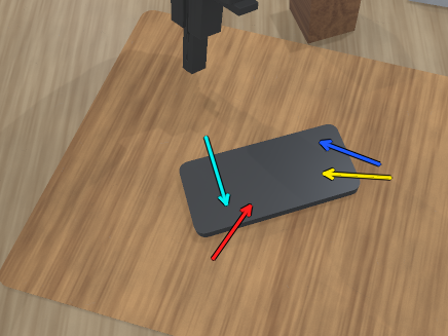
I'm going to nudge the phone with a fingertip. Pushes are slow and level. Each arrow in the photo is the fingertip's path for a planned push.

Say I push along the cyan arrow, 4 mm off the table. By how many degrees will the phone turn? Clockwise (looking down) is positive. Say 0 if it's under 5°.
-32
